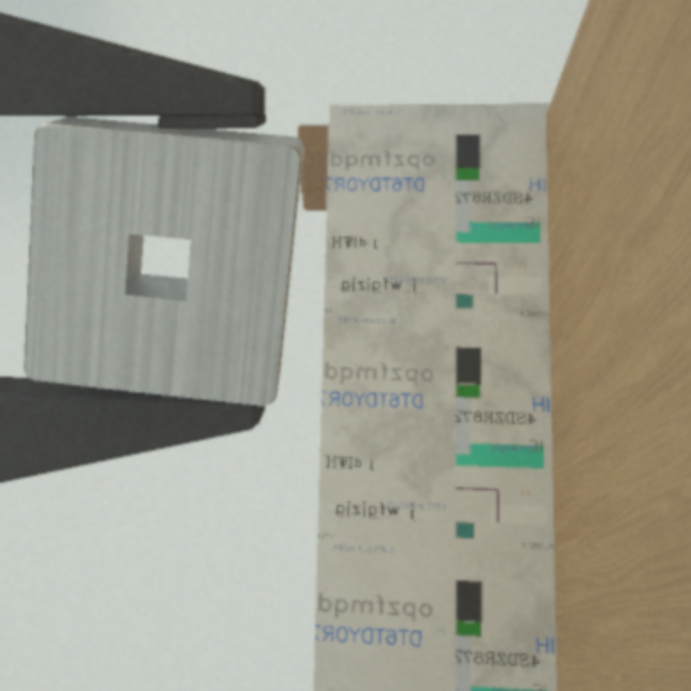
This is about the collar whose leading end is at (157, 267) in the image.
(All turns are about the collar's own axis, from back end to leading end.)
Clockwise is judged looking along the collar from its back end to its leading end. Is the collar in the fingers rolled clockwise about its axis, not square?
no
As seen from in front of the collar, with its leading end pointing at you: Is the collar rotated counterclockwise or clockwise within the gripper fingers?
clockwise
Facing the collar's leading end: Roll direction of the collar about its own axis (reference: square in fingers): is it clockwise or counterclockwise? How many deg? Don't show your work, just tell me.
clockwise, 5°
